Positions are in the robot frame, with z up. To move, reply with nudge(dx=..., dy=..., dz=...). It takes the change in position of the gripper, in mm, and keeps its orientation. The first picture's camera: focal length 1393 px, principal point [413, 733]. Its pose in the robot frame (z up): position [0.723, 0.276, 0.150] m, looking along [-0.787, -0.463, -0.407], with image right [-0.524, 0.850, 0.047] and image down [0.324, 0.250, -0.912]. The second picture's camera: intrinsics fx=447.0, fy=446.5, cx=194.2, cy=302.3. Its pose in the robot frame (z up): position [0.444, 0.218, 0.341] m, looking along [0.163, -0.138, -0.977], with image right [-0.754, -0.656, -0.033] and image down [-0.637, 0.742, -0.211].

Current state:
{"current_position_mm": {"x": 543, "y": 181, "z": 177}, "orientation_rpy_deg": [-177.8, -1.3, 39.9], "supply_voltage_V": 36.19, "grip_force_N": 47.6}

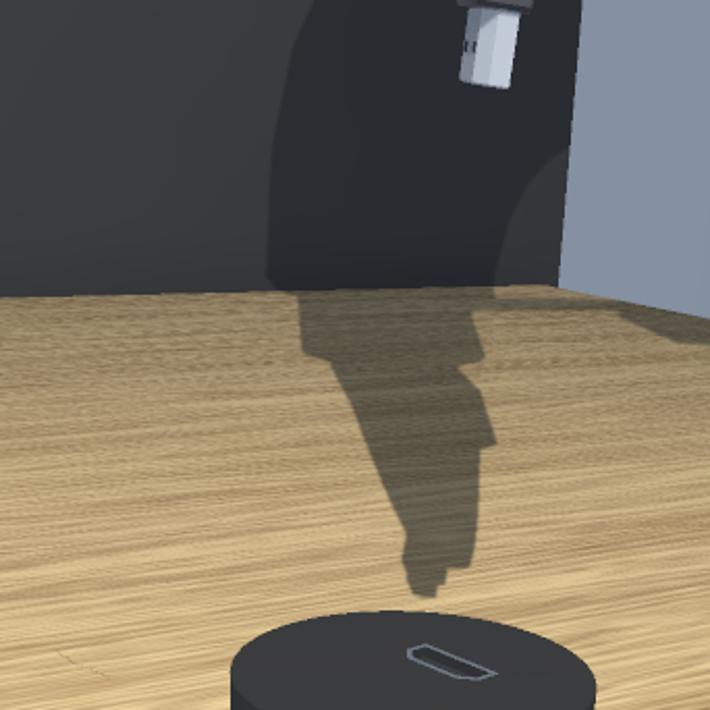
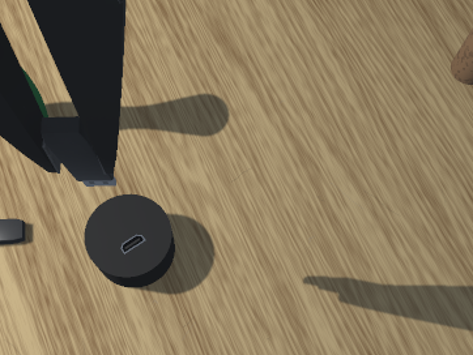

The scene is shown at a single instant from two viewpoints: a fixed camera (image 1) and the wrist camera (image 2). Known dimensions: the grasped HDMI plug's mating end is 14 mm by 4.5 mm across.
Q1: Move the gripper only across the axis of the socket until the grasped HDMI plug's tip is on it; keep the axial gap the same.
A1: nudge(dx=0, dy=0, dz=0)
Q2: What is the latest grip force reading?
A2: 47.6 N
